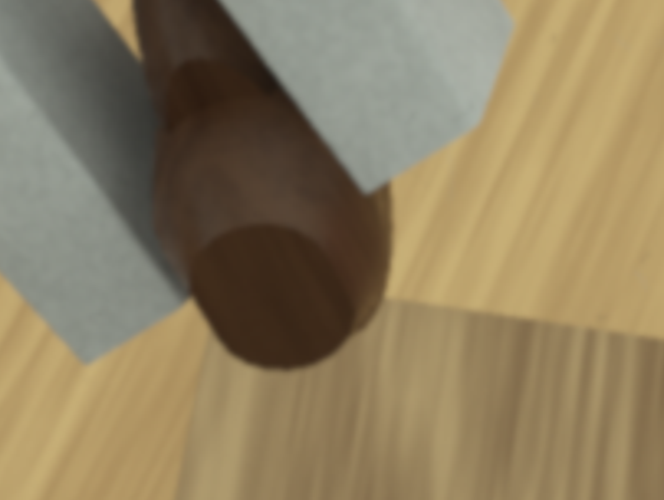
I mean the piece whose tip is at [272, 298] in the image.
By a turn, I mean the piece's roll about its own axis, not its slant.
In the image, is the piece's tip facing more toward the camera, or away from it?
Toward

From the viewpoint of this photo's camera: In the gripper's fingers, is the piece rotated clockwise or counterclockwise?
Clockwise
